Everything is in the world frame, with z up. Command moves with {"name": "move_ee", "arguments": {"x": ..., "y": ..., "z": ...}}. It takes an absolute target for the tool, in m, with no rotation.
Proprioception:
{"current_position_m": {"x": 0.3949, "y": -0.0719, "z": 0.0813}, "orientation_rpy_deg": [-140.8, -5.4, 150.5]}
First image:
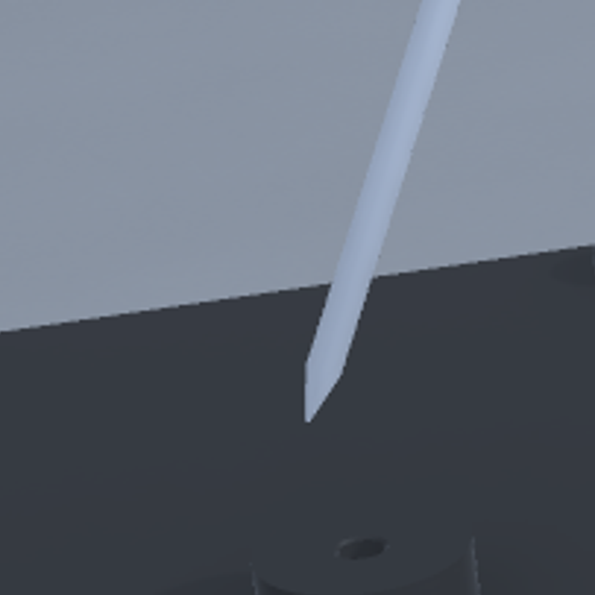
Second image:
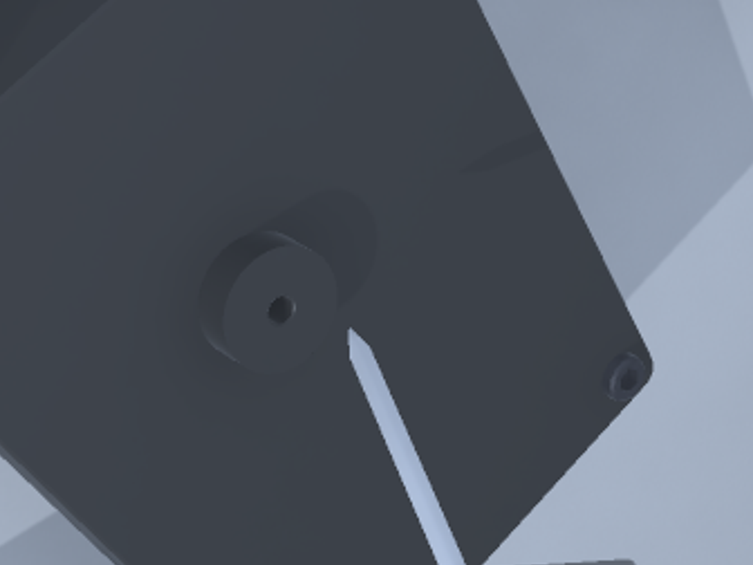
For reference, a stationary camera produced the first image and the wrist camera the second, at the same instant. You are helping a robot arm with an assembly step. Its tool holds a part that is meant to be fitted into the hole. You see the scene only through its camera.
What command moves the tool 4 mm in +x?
{"name": "move_ee", "arguments": {"x": 0.3989, "y": -0.0719, "z": 0.0813}}
